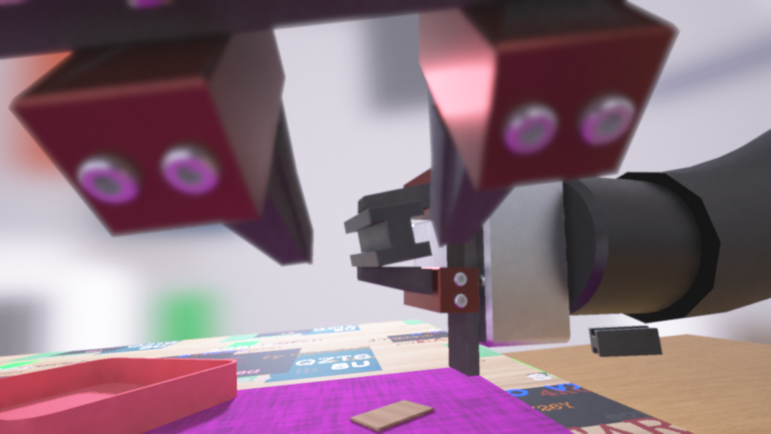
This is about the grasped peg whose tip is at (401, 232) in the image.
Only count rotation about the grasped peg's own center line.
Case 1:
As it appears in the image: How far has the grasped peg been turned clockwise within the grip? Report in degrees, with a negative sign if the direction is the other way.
-12

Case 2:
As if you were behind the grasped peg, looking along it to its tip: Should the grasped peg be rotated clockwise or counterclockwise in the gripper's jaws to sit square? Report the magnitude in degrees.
Counterclockwise, 12°
